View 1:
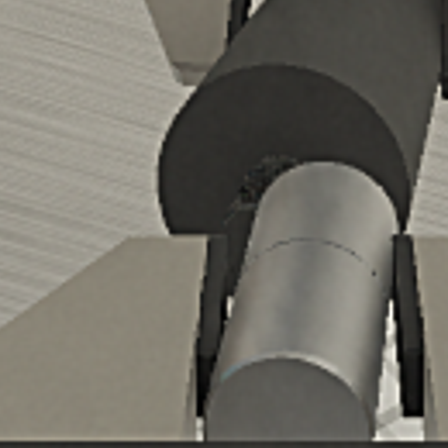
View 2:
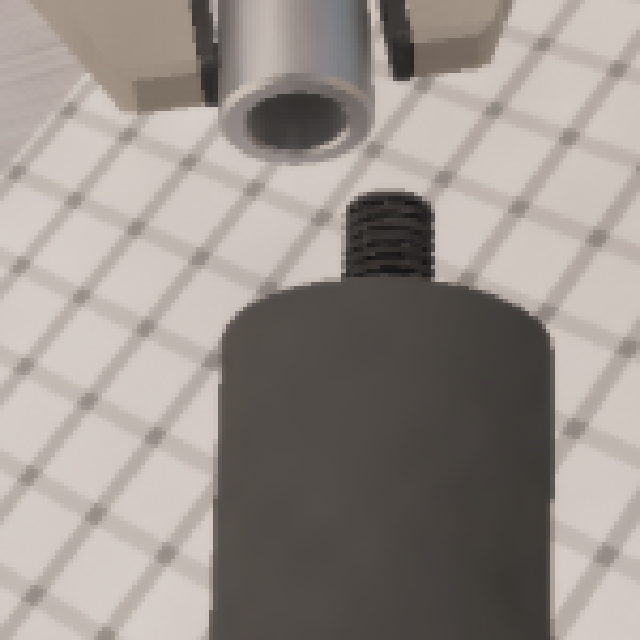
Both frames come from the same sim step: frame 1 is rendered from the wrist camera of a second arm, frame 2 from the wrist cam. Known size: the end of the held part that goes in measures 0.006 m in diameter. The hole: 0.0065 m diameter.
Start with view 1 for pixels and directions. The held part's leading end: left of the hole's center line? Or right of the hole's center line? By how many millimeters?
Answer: 4.7 mm left
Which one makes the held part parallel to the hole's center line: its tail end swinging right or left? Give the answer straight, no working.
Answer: Left
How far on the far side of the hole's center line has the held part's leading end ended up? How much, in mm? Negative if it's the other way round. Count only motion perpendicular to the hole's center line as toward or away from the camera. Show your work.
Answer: View 1: leading end at (256, 244), hole at (327, 225)
View 2: leading end at (389, 209), hole at (297, 124)
Let g be the gap along the axis, d the offset away from view 1's camera, and s the offset to the right in view 1
s ≈ -4.7 mm
In view 1 it looks -2.4 mm out along the axis: 0.49 g - 0.87 d - 0.03 s = -2.4
In view 2 it looks 5.7 mm out along the axis: 0.82 g + 0.56 d + 0.13 s = 5.7
Solving: g = 4.1 mm, d = 5.2 mm
=> 5.2
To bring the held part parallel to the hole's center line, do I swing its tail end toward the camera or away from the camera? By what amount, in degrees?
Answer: 3° toward
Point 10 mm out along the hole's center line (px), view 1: (339, 160)
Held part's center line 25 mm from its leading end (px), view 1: (314, 120)
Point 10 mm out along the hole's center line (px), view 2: (301, 258)
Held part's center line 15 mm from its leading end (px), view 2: (385, 426)
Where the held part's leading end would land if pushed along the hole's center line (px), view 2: (386, 156)
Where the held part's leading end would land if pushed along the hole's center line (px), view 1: (248, 273)
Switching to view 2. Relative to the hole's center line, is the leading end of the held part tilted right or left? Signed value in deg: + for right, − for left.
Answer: 4
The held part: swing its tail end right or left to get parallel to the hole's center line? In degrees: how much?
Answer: 4° right
